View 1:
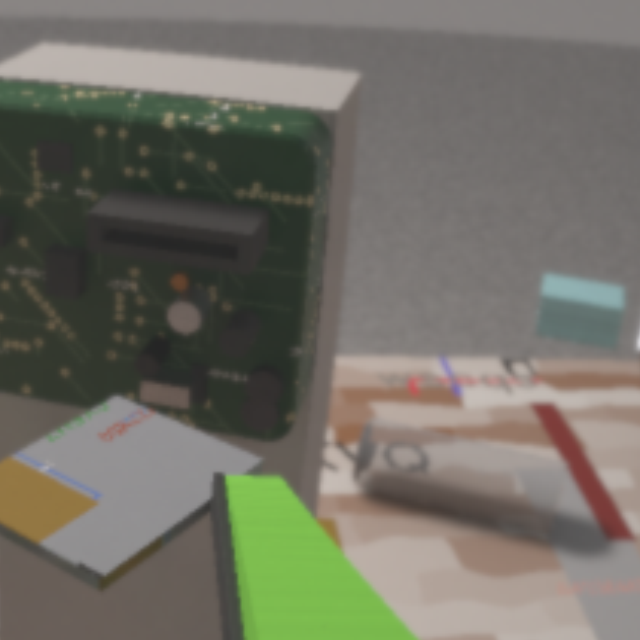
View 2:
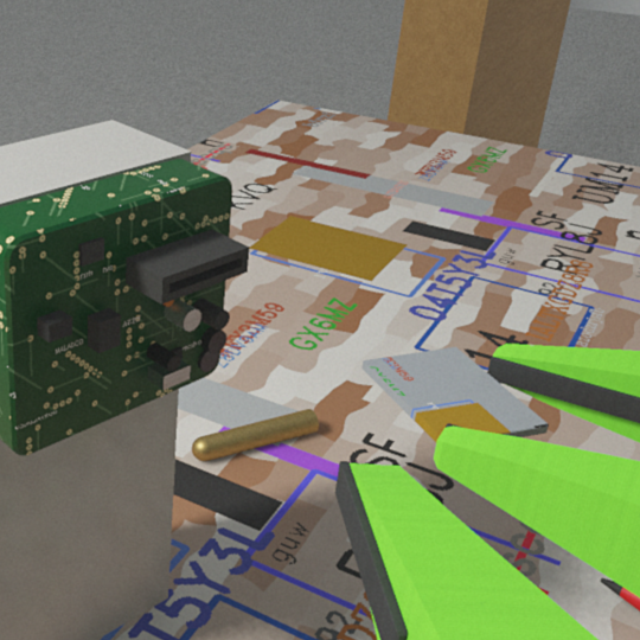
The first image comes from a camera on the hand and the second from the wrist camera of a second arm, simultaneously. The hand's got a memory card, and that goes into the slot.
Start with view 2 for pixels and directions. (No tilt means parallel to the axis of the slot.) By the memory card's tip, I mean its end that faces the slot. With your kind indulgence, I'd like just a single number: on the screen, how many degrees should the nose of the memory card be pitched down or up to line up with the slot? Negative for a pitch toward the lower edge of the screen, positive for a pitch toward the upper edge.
-12°

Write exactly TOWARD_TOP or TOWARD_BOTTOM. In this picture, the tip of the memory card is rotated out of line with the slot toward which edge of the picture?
TOWARD_TOP

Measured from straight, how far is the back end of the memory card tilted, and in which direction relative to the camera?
17°, toward the camera

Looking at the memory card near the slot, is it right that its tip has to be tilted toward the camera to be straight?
Yes

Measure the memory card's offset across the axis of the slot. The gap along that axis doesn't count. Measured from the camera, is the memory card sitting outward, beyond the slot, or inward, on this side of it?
Outward

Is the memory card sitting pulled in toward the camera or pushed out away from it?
Pushed out away from the camera, 18.4 mm.

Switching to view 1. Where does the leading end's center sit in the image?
[187, 432]

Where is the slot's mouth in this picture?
[167, 243]

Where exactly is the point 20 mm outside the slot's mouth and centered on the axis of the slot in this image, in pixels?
[130, 286]

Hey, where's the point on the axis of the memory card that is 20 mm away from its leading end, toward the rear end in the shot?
[88, 496]

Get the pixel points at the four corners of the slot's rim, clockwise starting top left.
[99, 226], [238, 245], [237, 260], [99, 240]

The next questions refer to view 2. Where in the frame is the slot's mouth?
[206, 274]

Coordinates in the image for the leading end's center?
[408, 357]

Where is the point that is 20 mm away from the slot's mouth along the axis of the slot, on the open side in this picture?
[265, 305]

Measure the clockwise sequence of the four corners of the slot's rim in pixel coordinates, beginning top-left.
[169, 283], [242, 257], [241, 266], [169, 293]

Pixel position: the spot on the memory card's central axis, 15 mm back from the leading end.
[447, 392]

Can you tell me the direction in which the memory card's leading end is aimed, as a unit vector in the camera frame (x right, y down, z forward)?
[-0.29, -0.47, 0.83]

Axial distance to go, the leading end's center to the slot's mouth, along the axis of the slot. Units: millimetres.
48.3 mm

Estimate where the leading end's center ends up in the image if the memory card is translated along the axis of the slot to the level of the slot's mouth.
[255, 280]

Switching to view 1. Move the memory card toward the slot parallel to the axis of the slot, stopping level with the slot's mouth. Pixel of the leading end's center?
[266, 295]
